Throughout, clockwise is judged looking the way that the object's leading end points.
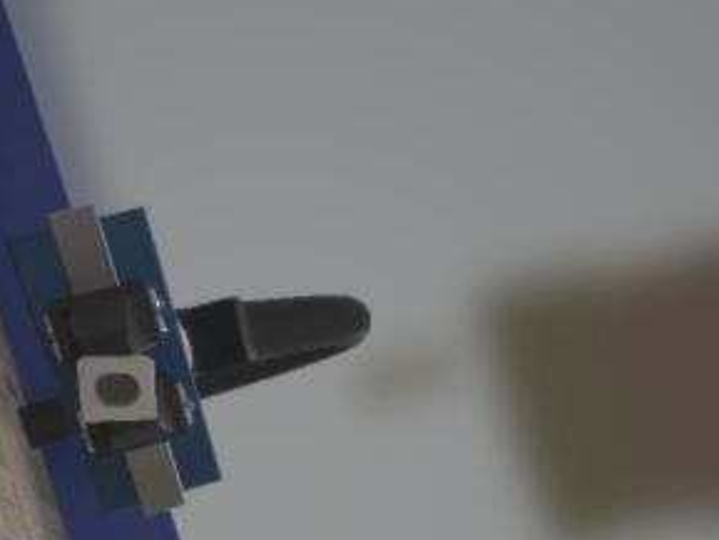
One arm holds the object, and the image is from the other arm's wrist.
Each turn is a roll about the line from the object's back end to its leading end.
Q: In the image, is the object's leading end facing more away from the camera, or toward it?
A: toward

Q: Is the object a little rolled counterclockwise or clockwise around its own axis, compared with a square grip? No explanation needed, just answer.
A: counterclockwise

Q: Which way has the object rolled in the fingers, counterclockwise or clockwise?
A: counterclockwise
